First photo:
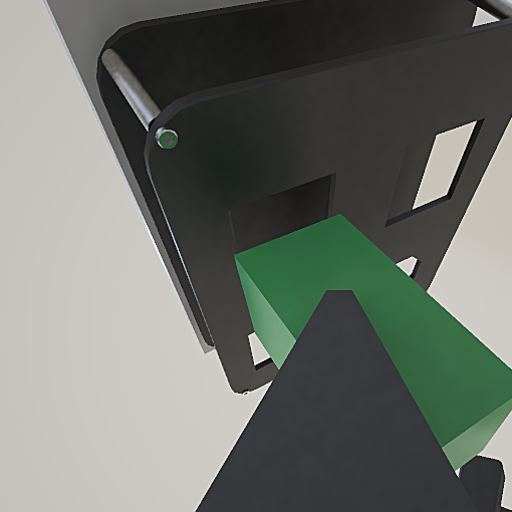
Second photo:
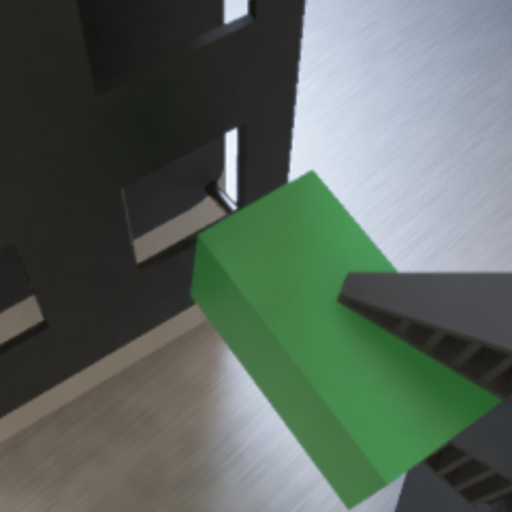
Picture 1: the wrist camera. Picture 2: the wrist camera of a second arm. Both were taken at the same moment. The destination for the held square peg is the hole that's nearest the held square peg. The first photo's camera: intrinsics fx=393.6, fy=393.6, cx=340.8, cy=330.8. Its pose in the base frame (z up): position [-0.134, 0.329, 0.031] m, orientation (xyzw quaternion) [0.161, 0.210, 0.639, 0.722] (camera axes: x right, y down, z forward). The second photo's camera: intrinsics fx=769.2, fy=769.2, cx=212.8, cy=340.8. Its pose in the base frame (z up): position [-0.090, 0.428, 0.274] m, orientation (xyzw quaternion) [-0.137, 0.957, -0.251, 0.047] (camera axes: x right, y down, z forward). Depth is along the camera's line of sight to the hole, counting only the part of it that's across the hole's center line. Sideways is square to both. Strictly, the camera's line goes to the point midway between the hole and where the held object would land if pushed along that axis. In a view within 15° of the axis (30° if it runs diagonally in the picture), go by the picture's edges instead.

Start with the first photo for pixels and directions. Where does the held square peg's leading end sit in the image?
(295, 277)
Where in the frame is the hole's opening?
(286, 234)
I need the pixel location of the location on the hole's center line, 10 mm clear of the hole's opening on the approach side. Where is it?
(302, 255)
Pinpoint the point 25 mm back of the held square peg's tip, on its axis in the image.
(341, 333)
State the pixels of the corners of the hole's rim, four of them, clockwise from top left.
(231, 212), (333, 175), (326, 250), (245, 285)
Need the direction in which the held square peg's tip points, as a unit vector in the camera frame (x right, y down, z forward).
[-0.55, -0.65, 0.52]
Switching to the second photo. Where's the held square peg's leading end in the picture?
(248, 235)
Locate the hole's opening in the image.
(189, 204)
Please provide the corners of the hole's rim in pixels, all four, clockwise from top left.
(125, 189), (243, 128), (241, 215), (140, 272)
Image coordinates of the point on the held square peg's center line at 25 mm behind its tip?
(310, 315)
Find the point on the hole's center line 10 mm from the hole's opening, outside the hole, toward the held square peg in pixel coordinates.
(212, 230)
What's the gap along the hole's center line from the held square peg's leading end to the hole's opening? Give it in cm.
1.63 cm
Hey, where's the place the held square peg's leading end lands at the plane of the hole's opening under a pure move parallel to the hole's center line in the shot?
(210, 193)
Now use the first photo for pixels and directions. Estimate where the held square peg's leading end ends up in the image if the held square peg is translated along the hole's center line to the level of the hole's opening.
(268, 241)
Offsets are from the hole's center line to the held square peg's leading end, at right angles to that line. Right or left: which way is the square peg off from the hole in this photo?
It's off to the left.
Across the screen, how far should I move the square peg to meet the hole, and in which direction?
5.7 mm to the right
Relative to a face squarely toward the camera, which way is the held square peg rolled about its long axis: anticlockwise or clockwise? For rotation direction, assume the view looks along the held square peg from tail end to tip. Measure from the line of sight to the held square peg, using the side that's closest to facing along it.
clockwise
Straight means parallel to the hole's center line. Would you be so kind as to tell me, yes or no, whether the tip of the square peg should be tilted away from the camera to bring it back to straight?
No
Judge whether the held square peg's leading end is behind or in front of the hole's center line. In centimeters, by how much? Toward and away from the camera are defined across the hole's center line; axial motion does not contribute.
in front, 0.26 cm
